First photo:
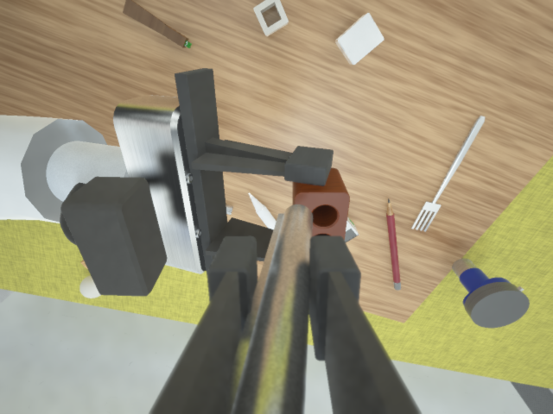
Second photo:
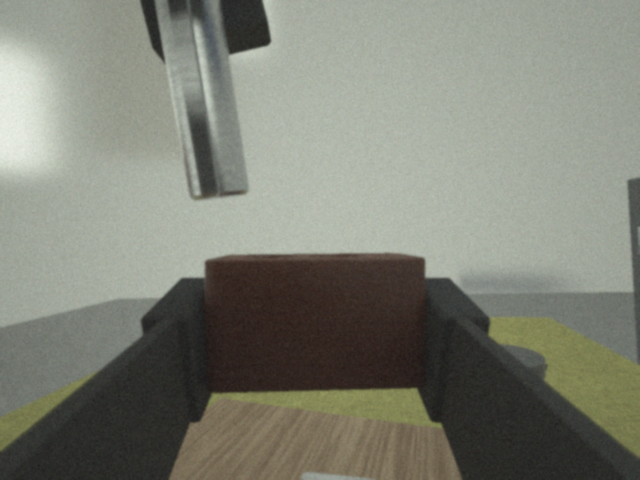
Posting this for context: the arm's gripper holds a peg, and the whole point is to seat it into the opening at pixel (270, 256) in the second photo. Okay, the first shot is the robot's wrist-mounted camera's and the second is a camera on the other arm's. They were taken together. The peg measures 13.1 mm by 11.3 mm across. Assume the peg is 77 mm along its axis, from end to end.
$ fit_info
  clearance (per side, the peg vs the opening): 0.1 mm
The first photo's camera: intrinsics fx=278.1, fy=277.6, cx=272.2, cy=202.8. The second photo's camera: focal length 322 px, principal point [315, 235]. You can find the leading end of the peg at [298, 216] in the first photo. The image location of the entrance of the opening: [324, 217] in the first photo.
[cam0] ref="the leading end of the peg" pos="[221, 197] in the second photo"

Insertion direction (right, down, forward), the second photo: [0.01, 1.00, -0.01]

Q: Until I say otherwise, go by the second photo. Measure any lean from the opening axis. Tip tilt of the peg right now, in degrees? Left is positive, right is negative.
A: -8.3°

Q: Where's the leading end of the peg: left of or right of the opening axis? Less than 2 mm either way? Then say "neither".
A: Left

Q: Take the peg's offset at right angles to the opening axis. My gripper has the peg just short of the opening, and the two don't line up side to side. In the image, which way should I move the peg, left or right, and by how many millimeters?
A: Right, 10.1 mm
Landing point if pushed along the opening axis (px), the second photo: [221, 260]
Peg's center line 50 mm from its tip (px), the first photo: [282, 317]

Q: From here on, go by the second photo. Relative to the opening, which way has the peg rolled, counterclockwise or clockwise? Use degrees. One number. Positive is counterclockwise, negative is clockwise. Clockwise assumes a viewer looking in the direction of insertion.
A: 0.0
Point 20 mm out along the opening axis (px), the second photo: [270, 169]

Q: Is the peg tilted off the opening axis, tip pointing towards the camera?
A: No

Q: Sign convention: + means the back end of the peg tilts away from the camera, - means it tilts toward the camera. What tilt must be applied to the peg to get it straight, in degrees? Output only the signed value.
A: +5.6
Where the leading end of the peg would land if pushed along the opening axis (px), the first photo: [296, 201]
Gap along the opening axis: 12.1 mm

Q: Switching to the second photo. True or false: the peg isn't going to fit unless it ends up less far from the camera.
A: False

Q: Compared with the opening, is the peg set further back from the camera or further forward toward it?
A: Further forward
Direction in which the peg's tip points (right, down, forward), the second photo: [0.13, 0.98, 0.12]
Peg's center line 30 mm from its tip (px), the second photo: [193, 33]
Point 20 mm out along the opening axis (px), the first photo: [331, 246]

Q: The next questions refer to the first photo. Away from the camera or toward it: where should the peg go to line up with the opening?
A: Away from it

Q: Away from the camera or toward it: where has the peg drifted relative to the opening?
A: Toward it

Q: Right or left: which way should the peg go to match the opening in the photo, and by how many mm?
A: Right, 10.4 mm

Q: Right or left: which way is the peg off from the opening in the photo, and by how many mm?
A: Left, 10.4 mm
